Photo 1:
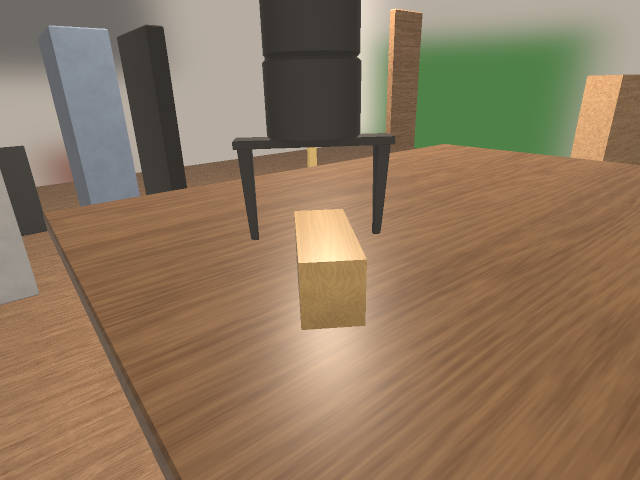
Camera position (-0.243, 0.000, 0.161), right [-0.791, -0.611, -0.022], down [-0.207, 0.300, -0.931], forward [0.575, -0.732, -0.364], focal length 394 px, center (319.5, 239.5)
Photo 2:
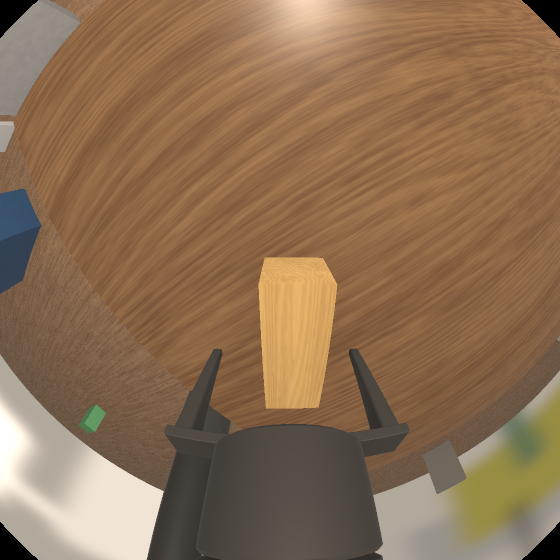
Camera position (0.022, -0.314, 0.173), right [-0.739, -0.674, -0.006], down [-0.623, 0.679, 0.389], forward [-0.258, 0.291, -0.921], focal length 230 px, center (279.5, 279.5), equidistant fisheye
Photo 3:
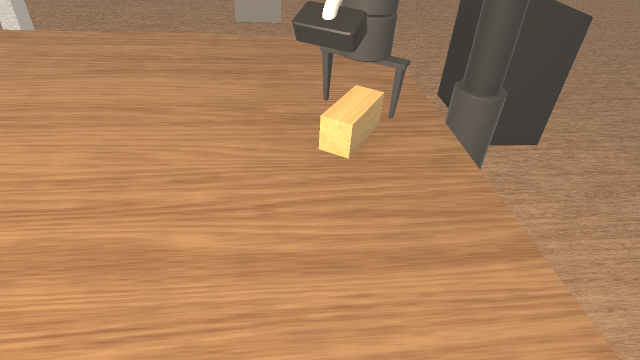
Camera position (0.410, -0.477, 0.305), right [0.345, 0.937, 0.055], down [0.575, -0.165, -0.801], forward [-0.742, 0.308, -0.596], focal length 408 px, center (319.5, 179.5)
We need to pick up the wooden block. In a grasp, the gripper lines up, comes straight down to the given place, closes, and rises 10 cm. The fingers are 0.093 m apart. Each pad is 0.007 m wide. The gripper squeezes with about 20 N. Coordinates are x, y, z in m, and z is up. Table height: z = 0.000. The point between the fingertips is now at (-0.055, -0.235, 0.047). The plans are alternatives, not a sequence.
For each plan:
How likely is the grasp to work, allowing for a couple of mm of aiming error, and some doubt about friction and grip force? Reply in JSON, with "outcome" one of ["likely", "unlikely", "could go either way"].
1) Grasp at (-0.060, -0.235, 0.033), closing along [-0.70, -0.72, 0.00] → {"outcome": "likely"}
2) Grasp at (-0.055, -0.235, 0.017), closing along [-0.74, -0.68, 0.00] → {"outcome": "likely"}
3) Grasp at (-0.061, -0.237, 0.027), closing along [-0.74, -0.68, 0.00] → {"outcome": "likely"}
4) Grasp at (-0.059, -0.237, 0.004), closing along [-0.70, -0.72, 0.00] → {"outcome": "likely"}
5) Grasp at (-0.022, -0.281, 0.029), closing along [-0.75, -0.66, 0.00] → {"outcome": "likely"}
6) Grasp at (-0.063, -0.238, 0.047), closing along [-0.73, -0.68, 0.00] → {"outcome": "likely"}
